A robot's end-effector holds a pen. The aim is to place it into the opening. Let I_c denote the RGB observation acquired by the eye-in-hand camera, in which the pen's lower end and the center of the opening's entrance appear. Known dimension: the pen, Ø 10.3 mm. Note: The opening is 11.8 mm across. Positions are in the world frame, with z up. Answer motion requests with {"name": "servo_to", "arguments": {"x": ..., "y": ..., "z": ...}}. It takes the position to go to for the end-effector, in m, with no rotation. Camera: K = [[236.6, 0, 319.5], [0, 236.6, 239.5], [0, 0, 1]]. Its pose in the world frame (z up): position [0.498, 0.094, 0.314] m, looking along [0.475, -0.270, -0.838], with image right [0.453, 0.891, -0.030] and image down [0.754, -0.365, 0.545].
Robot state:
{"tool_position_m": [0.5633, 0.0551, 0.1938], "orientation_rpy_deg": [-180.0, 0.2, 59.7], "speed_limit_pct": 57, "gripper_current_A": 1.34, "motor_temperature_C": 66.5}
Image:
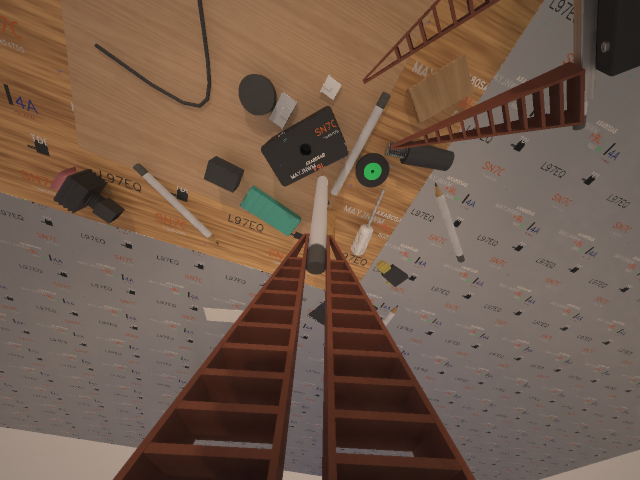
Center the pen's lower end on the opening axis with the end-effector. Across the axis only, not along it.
{"name": "servo_to", "arguments": {"x": 0.5378, "y": 0.0466, "z": 0.1938}}
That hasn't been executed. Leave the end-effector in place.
{"name": "servo_to", "arguments": {"x": 0.5633, "y": 0.0551, "z": 0.1938}}
